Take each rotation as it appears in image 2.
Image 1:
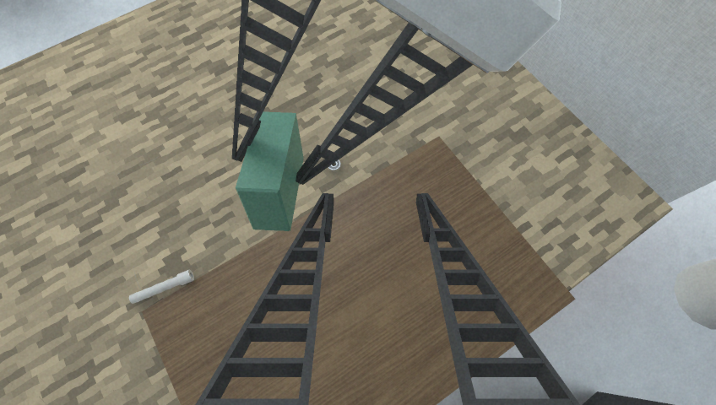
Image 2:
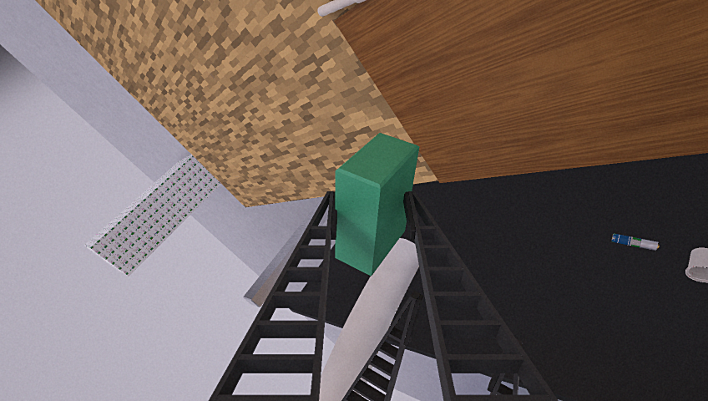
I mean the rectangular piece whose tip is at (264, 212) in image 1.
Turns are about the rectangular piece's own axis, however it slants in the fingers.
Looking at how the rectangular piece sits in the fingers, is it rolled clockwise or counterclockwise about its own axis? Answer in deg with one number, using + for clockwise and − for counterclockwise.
32
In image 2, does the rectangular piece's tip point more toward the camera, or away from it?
Away
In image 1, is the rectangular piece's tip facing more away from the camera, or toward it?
Toward
